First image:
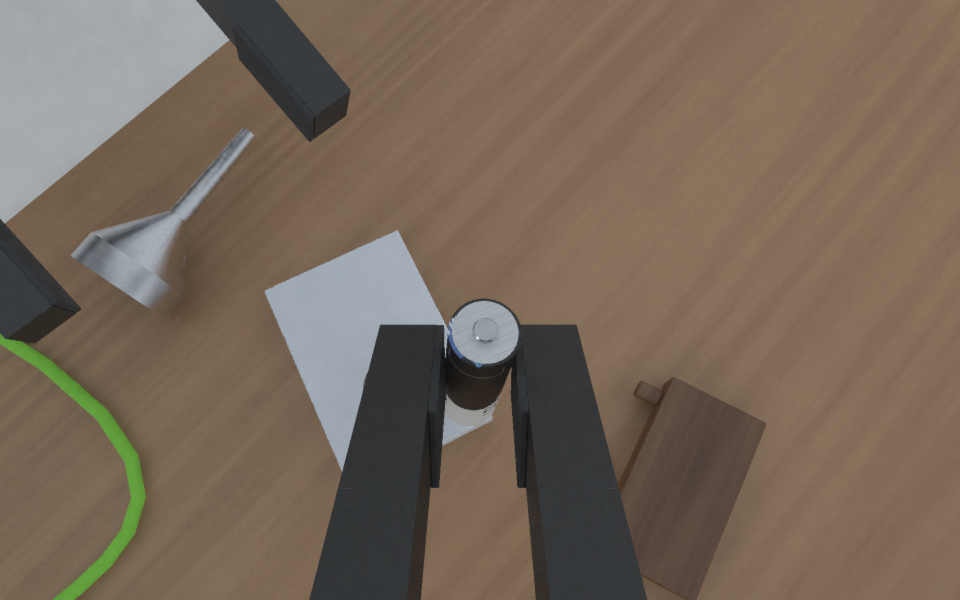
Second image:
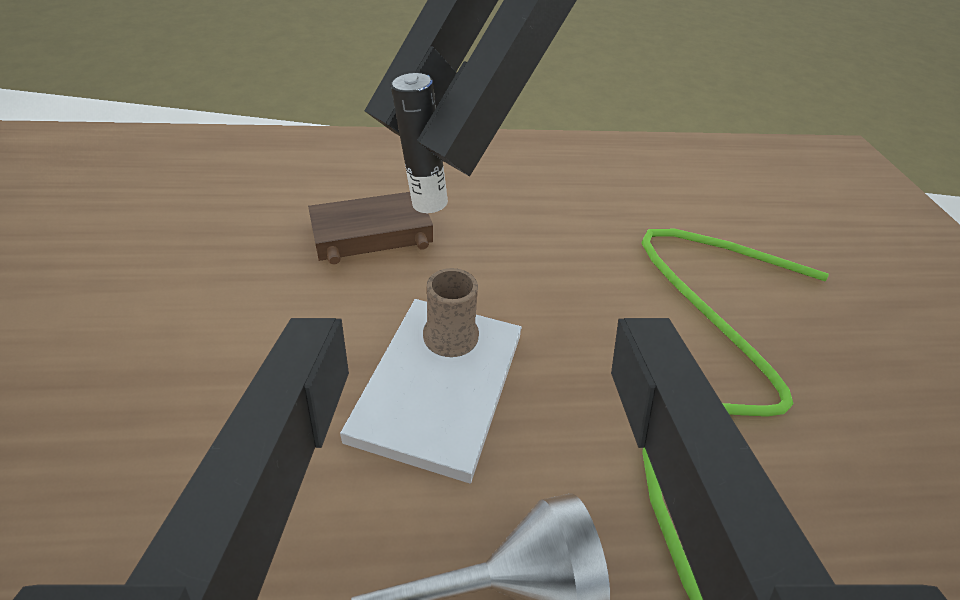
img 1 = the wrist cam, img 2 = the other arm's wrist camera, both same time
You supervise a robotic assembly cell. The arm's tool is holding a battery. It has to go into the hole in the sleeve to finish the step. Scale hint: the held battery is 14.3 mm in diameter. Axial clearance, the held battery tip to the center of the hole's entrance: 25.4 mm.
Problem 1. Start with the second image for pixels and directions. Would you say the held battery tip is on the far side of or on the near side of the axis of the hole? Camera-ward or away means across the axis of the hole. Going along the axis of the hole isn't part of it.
Far side
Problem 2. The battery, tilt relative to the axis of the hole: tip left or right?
Right
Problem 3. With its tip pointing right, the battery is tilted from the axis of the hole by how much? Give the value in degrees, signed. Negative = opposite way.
6.8
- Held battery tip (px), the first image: [468, 399]
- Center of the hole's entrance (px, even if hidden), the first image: [397, 388]
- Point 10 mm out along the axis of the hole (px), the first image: [394, 381]
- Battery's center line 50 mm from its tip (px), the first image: [485, 331]
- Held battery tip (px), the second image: [430, 203]
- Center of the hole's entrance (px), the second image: [452, 284]
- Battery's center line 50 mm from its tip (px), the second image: [411, 81]
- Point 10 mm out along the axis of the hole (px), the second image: [452, 266]
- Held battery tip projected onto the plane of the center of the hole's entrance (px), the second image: [430, 251]
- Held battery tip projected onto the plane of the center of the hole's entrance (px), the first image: [469, 414]
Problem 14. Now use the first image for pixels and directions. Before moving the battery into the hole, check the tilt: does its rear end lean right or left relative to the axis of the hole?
Right
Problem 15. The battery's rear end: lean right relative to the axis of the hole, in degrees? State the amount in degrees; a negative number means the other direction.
4.4
